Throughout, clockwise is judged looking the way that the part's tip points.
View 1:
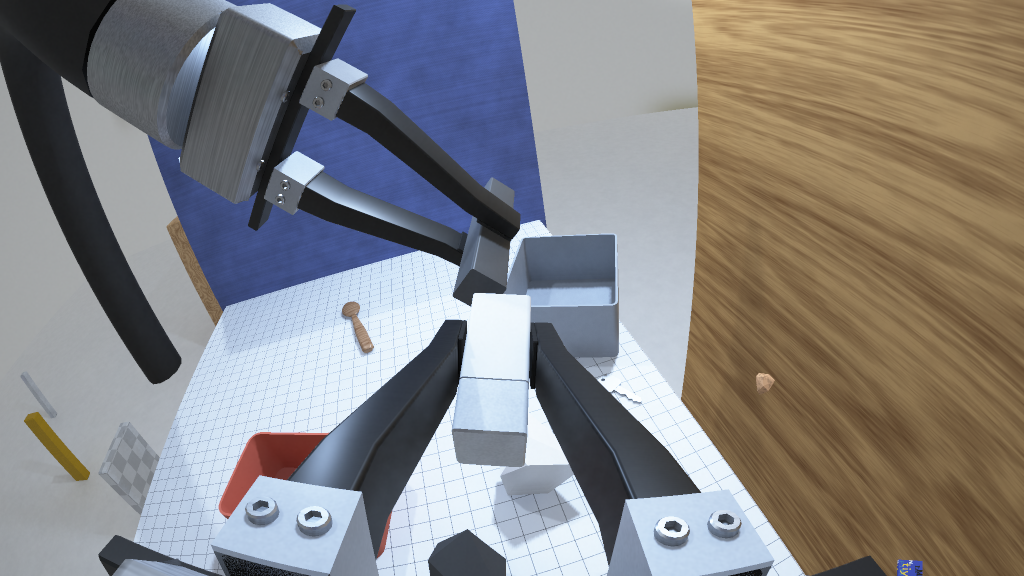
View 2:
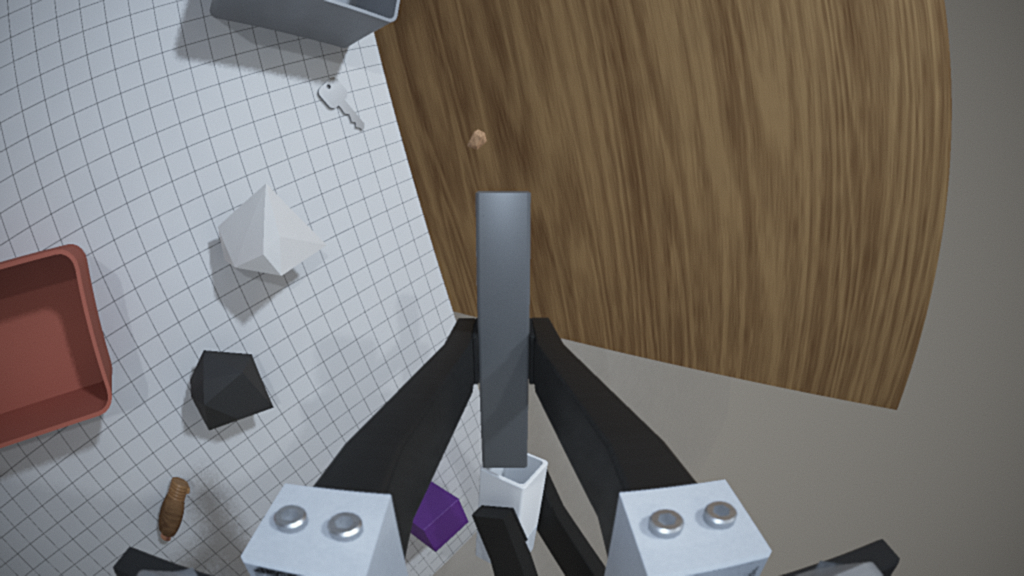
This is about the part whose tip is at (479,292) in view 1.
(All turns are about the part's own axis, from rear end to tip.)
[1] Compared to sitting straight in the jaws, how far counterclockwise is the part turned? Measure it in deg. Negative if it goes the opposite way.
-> 0.0
